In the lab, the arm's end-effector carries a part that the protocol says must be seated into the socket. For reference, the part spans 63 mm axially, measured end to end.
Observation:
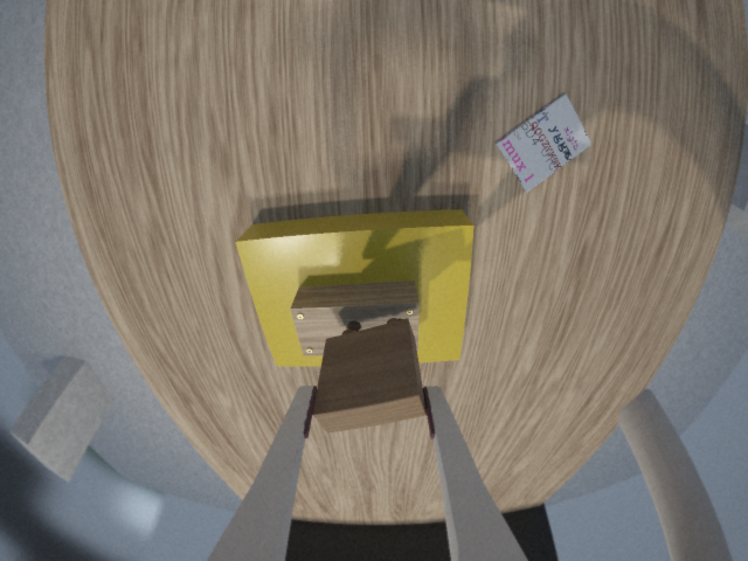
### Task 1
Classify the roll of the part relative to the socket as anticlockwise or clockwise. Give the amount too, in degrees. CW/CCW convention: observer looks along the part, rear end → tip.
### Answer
14.0 degrees anticlockwise
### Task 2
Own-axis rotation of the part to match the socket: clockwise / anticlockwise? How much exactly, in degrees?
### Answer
14.0 degrees clockwise
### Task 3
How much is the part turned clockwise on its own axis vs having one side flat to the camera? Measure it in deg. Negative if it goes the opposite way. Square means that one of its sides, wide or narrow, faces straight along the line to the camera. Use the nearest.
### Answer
-19.1
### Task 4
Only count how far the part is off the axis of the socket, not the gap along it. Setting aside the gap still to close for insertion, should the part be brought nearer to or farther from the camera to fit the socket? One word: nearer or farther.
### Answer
farther
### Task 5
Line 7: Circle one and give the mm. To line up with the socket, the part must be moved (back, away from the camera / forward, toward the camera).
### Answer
Back, away from the camera, 3 mm
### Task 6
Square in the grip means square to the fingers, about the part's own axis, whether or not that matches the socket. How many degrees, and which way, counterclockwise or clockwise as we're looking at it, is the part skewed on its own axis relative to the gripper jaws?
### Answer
18.1 degrees counterclockwise
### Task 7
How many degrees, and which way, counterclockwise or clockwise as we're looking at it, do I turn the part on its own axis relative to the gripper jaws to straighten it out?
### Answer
18.1 degrees clockwise
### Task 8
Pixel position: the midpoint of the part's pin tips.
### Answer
[370, 328]
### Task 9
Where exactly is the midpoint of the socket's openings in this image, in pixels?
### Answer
[376, 326]
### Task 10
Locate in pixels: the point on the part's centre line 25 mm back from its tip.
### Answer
[370, 358]
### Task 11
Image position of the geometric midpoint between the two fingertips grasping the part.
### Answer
[369, 389]
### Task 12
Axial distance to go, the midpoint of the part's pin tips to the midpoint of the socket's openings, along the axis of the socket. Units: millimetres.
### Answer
6 mm
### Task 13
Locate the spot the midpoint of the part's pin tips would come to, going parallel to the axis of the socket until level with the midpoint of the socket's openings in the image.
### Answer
[370, 321]
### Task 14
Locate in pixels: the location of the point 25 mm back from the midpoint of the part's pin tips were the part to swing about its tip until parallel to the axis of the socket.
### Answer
[369, 359]
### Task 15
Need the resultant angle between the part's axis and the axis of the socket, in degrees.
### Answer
1.5
